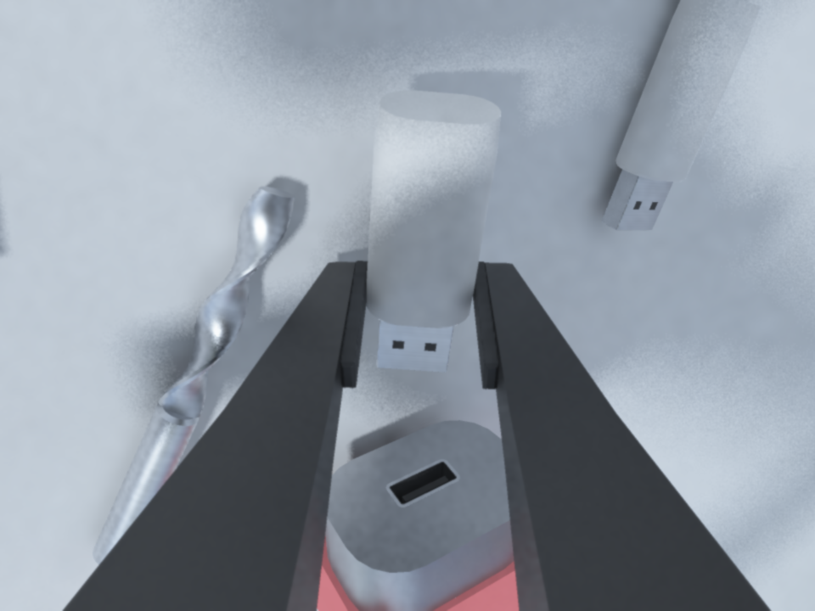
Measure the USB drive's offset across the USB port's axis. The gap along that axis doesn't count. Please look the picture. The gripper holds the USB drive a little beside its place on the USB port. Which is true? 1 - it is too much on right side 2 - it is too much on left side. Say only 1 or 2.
2
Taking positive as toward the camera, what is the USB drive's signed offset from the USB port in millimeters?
-3.9 mm
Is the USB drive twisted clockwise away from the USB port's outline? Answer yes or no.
Yes
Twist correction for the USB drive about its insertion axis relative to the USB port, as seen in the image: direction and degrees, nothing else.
counterclockwise 33°
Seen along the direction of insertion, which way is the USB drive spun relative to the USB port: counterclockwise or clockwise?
It's spun clockwise.
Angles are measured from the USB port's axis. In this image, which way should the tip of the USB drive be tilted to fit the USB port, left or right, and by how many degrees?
Right, 4 degrees
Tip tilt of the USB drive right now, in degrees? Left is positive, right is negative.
+4°
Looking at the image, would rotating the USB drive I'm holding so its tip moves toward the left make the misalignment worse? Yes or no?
Yes
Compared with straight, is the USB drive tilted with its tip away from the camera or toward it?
It's tilted with its tip away from the camera.
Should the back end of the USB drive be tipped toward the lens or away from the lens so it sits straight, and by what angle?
Away from the lens, 3°
